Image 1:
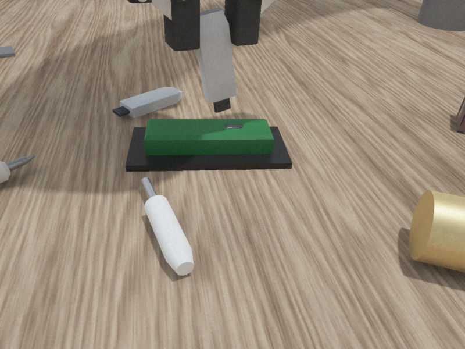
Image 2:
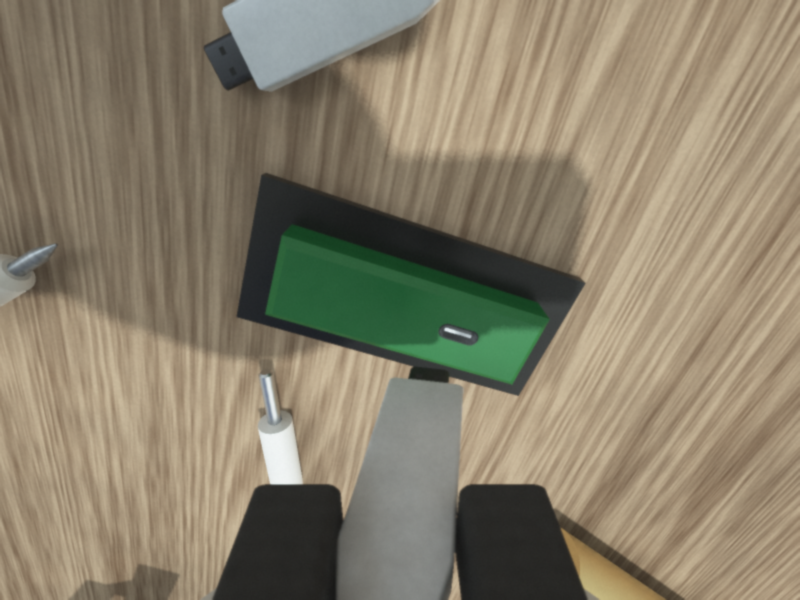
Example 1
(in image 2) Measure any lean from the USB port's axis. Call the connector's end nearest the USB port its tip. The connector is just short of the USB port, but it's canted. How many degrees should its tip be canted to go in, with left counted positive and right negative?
+10°
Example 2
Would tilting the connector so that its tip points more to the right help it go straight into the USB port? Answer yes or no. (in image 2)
no
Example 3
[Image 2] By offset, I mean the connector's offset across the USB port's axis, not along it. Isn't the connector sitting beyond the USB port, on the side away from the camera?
Yes
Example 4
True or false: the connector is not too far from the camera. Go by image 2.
False
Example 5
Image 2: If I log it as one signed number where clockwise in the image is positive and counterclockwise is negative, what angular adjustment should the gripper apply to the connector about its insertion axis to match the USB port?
19°
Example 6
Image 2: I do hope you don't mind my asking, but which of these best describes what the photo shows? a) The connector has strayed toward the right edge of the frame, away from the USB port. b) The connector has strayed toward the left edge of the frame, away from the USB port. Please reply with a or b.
b
